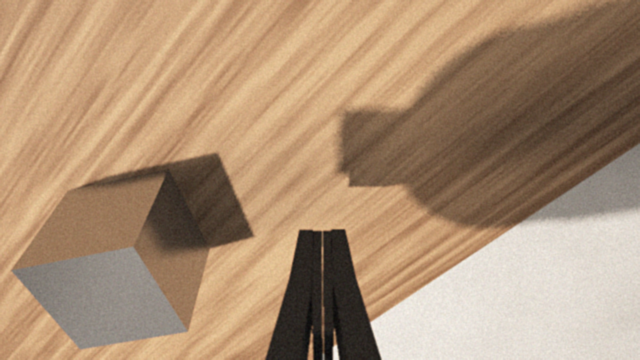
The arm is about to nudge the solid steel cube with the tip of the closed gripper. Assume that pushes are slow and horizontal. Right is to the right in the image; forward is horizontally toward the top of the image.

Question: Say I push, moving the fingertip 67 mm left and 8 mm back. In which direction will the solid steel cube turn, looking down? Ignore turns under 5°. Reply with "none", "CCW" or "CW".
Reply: CCW

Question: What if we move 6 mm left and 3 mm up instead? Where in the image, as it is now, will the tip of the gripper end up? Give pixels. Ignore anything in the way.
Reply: [300, 256]

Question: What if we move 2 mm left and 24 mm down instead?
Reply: [315, 197]

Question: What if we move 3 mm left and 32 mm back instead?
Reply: [313, 320]

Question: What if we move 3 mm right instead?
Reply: [334, 248]
